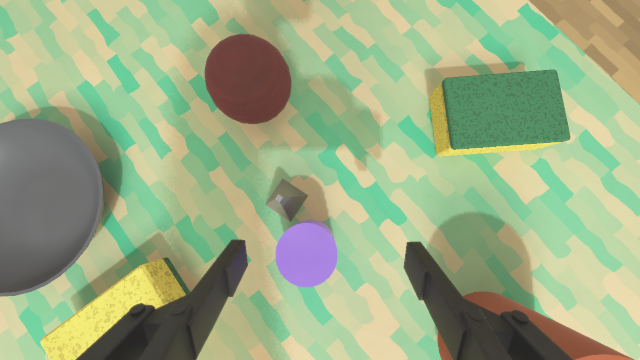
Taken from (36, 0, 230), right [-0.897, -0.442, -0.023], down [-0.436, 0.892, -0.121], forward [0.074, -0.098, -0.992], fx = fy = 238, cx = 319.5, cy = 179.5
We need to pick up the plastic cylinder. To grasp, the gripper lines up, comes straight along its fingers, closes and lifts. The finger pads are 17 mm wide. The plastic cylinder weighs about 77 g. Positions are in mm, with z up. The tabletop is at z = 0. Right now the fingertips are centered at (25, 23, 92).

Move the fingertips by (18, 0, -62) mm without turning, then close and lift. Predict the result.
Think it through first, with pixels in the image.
Open fingertips: (252, 228) and (359, 230)
Their height above the table: 29 mm
Way in: clear.
The fingers overlap it by 32 mm from their tips.
Width at the pads: 44 mm
Once gripped, the pads press on it head-on.
Weight: about 77 g
Center of mass: (309, 248)
The pads can hold that.
Answer: It's held firmly, and lifts cleanly.

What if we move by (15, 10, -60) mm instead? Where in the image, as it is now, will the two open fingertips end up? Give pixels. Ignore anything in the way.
(249, 241) and (357, 242)

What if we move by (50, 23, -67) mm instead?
(208, 235) and (312, 237)

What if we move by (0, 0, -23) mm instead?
(258, 246) and (393, 248)

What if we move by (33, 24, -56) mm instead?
(219, 248) and (330, 249)

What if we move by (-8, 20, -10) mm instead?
(248, 286) and (398, 289)

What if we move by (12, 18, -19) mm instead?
(226, 263) and (365, 265)

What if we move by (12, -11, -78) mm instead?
(269, 219) and (368, 220)

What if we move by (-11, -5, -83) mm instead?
(290, 236) and (388, 237)
